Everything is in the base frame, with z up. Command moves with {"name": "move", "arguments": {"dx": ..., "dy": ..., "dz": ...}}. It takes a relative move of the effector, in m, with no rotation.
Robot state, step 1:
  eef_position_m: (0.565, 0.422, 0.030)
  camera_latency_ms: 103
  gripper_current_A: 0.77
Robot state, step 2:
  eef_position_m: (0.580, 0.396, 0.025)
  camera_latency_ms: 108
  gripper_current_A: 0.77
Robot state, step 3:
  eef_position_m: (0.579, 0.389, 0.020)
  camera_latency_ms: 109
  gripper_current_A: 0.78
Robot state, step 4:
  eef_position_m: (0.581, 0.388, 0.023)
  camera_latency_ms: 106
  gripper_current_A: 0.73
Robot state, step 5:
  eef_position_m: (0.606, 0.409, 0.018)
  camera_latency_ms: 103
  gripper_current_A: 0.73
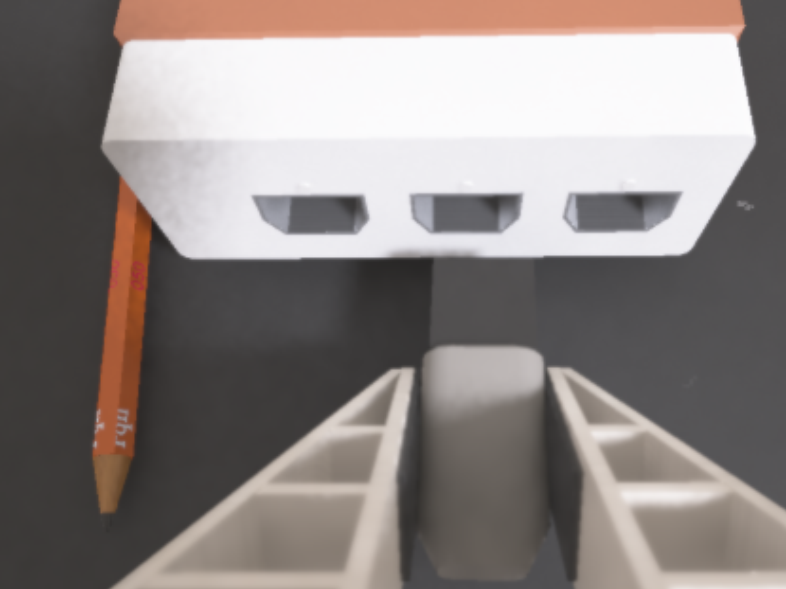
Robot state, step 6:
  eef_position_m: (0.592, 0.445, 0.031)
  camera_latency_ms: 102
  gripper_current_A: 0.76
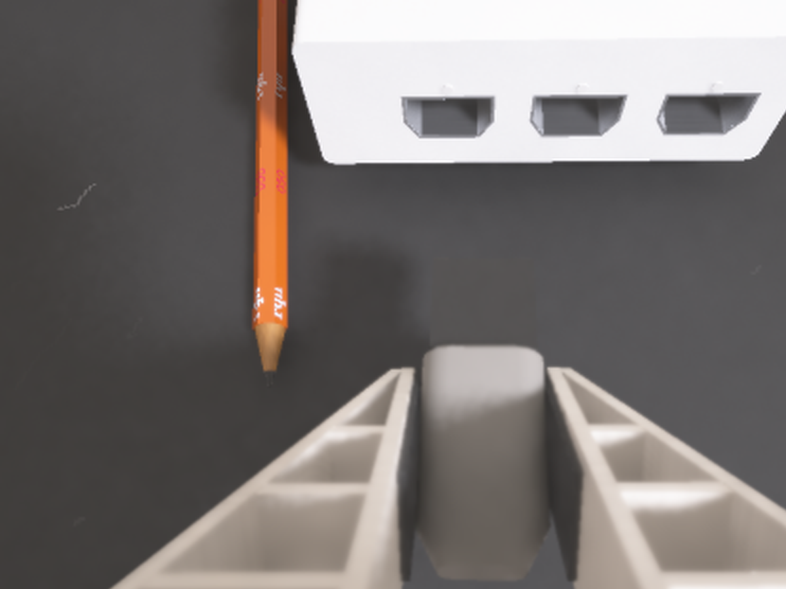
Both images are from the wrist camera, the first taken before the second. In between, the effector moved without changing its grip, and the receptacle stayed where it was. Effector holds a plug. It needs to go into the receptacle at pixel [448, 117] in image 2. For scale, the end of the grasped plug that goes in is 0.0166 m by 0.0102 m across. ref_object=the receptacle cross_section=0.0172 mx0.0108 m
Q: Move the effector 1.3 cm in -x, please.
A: {"name": "move", "arguments": {"dx": -0.013, "dy": 0.000, "dz": 0.000}}
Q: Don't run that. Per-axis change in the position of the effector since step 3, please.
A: (0.013, 0.056, 0.011)
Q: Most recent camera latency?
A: 102 ms
